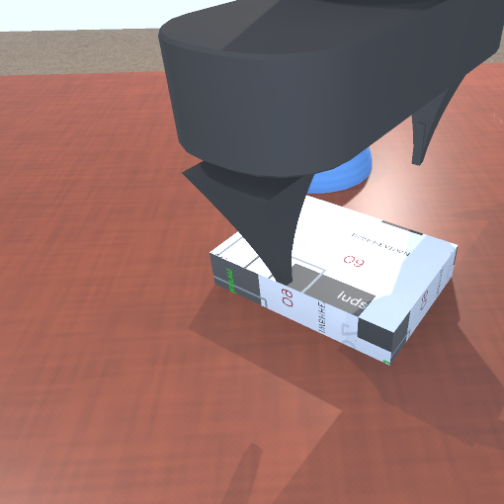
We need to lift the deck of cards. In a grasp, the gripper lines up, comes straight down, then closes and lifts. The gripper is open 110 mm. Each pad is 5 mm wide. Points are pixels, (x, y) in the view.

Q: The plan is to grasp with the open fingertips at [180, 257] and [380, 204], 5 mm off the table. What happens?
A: It slips out as the fingers close.
